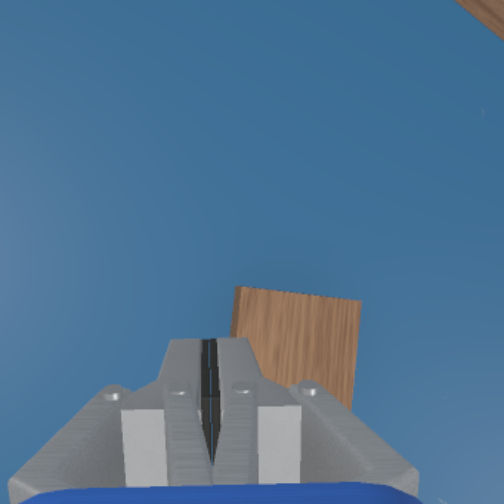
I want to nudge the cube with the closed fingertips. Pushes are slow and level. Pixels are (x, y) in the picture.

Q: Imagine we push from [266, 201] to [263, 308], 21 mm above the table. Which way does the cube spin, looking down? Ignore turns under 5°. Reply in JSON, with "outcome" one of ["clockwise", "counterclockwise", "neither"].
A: {"outcome": "counterclockwise"}
